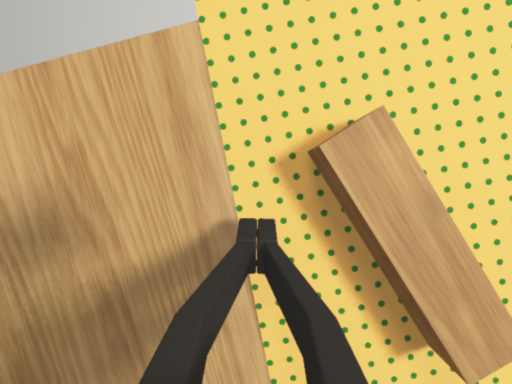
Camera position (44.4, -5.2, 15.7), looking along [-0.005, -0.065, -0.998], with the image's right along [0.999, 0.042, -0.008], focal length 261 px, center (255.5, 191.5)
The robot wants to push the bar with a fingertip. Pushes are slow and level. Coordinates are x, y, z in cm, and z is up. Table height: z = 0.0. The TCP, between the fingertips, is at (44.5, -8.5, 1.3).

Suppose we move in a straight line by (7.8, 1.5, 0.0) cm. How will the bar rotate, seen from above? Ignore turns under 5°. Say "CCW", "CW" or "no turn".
CW

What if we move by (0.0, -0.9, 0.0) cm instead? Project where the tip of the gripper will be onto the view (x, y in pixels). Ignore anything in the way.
(256, 249)

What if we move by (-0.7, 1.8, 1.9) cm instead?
(242, 203)

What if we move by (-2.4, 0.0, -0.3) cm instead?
(215, 230)
